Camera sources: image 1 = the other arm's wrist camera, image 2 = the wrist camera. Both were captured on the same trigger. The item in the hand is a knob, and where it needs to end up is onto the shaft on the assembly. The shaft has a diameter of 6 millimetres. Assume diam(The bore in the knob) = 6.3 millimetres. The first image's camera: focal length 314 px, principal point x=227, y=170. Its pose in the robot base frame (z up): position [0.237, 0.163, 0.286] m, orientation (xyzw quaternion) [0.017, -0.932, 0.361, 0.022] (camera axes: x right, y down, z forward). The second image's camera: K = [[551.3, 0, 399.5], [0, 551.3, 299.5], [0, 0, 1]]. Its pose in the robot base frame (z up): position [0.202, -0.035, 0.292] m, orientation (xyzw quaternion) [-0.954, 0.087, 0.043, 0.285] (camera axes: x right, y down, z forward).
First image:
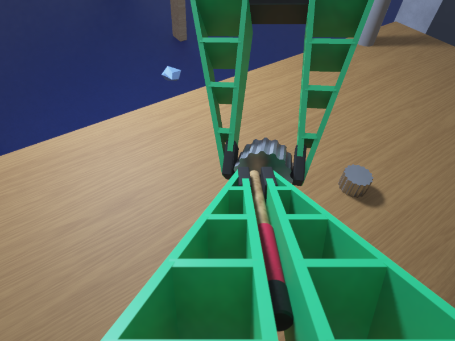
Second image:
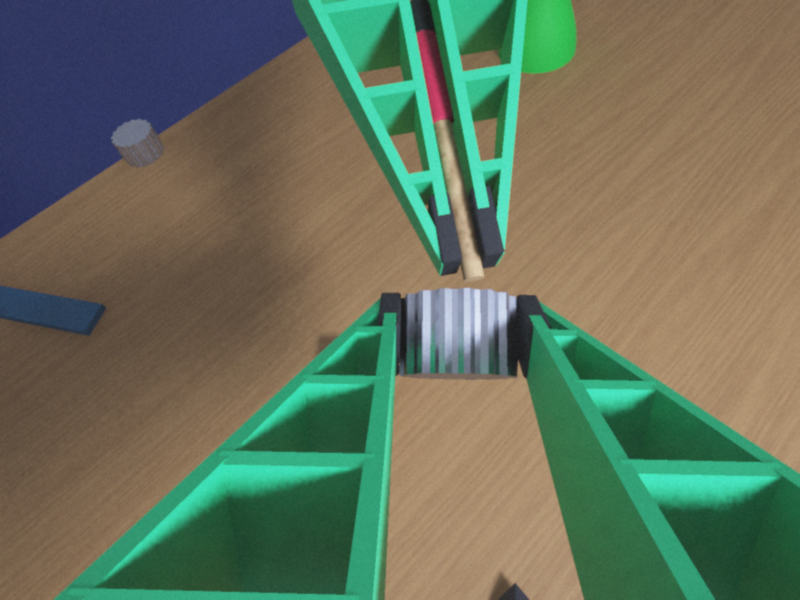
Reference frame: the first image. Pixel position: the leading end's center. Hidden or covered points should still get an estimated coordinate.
x=262, y=179
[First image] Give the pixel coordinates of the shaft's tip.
x=253, y=175
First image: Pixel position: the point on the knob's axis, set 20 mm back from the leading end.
x=265, y=164
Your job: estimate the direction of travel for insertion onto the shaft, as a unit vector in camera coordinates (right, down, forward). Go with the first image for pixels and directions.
[0.00, 0.43, -0.90]
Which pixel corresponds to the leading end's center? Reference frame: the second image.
x=458, y=300
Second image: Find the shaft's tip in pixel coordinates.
x=473, y=279
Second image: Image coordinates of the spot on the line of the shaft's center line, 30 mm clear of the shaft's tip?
x=495, y=384
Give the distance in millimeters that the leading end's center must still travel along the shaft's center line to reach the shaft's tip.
4 mm
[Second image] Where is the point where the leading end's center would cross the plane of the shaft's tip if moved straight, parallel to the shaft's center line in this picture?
x=455, y=285
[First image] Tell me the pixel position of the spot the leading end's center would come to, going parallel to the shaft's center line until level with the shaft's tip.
x=262, y=183
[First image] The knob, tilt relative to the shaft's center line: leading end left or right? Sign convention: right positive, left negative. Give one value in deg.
-11
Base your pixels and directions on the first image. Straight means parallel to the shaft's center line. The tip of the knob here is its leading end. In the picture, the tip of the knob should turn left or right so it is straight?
right
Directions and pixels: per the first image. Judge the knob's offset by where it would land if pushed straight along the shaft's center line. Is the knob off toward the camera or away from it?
away
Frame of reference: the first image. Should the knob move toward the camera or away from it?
toward
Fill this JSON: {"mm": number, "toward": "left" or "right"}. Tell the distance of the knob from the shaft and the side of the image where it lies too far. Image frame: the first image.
{"mm": 4, "toward": "right"}
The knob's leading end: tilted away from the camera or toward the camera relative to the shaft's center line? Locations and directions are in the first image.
Toward
